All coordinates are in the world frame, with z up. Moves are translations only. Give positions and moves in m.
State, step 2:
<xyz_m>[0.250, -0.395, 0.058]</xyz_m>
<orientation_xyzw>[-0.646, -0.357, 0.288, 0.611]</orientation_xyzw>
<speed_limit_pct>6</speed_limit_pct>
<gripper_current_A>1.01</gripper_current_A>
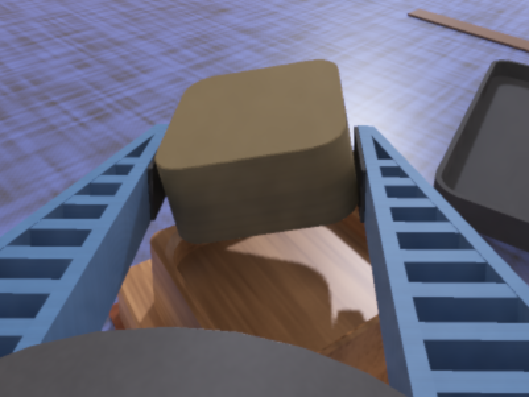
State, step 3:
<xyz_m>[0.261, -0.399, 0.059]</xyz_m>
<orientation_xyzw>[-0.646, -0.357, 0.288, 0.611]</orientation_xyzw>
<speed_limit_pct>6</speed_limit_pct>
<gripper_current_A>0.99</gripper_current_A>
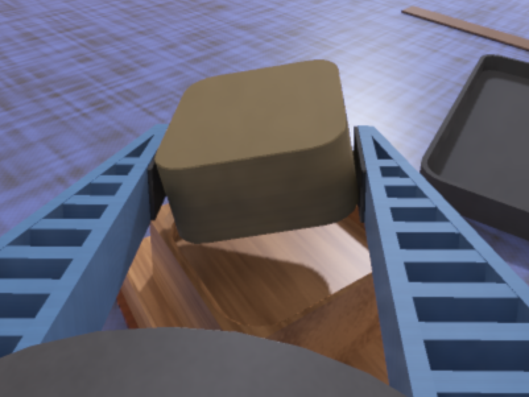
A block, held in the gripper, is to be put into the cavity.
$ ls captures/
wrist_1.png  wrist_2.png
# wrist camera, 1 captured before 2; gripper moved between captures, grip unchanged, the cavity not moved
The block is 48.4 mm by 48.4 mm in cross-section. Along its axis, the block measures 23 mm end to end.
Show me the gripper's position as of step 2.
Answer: [0.250, -0.395, 0.058]
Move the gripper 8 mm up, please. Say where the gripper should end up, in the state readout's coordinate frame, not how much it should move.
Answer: [0.261, -0.399, 0.067]
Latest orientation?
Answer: [-0.646, -0.357, 0.288, 0.611]
